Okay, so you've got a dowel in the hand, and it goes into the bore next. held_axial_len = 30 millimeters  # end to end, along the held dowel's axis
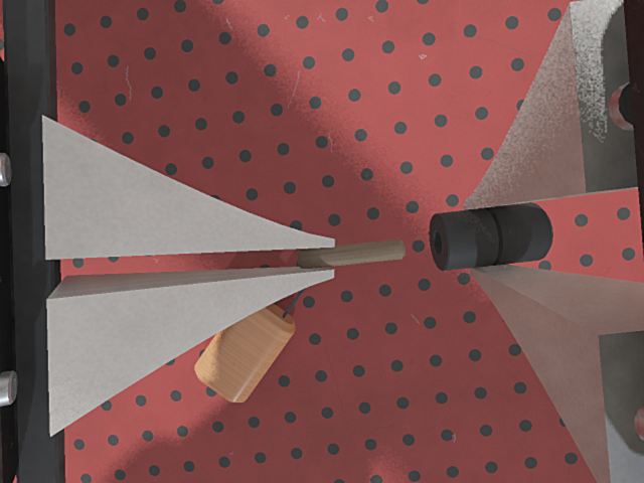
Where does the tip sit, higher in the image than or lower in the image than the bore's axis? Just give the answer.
lower
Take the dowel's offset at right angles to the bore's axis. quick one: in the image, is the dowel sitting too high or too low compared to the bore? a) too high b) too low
b
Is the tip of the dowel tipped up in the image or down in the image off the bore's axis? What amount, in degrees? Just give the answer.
down, 0.3°
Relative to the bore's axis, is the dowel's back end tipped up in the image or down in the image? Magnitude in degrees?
up, 0.3°
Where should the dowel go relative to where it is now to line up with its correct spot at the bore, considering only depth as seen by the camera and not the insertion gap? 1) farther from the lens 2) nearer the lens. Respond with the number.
1
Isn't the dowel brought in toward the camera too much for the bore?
Yes
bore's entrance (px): (437, 242)
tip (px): (403, 248)
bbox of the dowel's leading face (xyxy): [402, 241, 405, 255]
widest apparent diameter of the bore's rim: 25 px
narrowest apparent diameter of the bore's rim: 8 px
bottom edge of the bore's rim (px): (439, 254)
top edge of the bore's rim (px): (436, 230)
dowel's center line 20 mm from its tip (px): (333, 256)
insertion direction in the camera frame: [0.99, -0.11, -0.03]
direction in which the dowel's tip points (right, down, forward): [0.99, -0.11, -0.04]
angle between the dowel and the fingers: 34.9°
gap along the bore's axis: 11 mm
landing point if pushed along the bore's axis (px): (443, 243)
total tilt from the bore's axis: 0.7°
